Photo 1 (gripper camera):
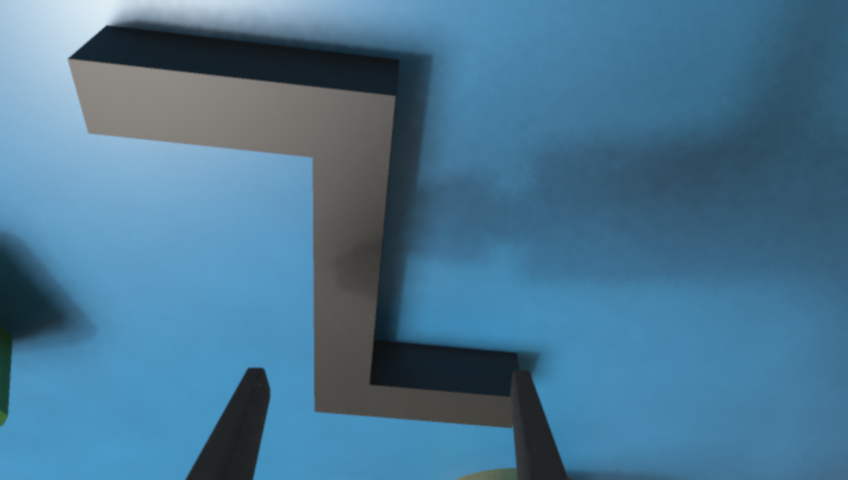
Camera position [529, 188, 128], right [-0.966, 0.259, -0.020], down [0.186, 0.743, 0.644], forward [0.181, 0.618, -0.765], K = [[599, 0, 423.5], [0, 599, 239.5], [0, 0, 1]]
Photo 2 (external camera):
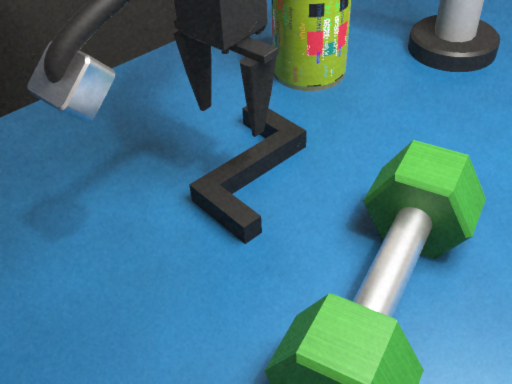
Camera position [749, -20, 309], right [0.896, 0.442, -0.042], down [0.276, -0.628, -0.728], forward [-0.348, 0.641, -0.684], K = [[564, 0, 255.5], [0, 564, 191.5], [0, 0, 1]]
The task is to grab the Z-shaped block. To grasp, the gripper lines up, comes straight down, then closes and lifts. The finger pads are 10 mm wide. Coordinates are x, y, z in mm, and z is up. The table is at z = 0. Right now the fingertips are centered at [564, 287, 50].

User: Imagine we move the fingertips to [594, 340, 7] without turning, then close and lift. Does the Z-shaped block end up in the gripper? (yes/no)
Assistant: no

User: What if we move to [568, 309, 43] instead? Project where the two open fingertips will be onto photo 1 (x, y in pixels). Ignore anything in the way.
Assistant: [299, 411] and [511, 413]

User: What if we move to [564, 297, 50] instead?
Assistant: [286, 405] and [519, 408]
